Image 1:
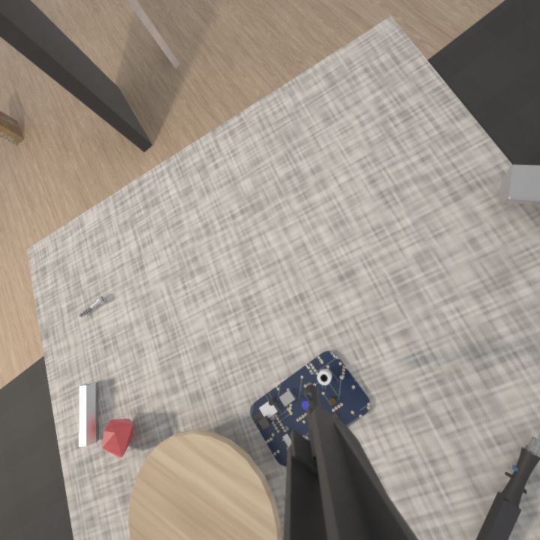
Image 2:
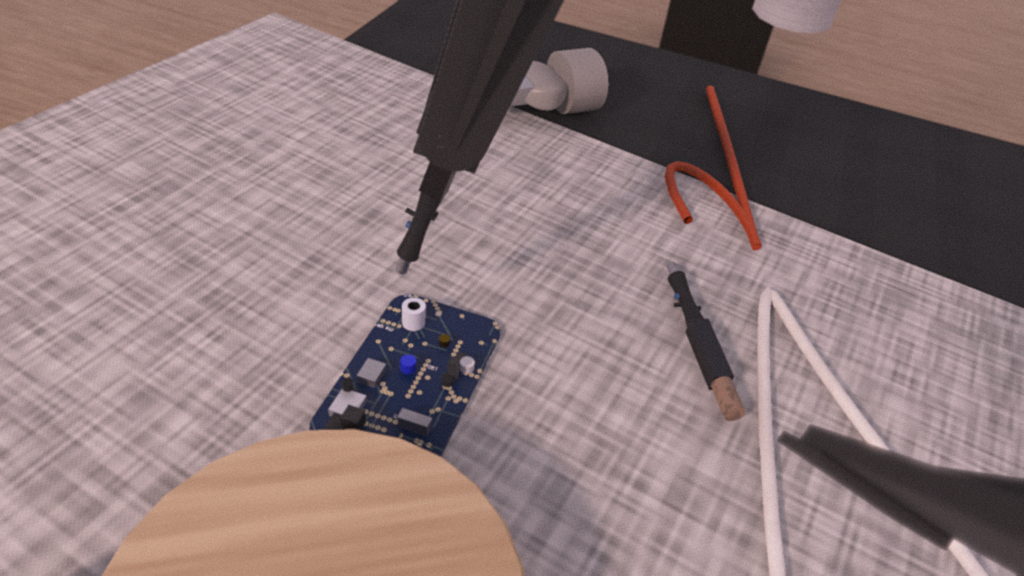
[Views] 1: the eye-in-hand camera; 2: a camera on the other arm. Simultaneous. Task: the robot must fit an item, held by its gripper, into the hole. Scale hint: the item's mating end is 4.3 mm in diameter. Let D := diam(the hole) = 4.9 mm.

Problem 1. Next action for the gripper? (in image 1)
Tilt the item's rear end 14° to the left and 9° toward the top of the picture, pivoting on its tip. Move the item 6.0 mm to the right and 1.0 mm toward the top of the picture. Then guide it straight in.
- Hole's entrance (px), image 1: [323, 378]
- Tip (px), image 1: [309, 386]
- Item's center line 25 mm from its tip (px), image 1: [314, 405]
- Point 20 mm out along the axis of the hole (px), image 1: [320, 384]
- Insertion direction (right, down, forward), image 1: [0.29, 0.18, 0.94]
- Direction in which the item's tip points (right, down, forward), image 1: [0.04, 0.03, 1.00]
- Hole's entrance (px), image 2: [413, 305]
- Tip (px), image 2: [401, 270]
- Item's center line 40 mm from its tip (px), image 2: [436, 182]
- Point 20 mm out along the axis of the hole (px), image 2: [414, 266]
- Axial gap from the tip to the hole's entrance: 21.2 mm
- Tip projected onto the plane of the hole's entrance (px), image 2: [401, 313]
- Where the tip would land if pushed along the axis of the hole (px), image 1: [314, 379]
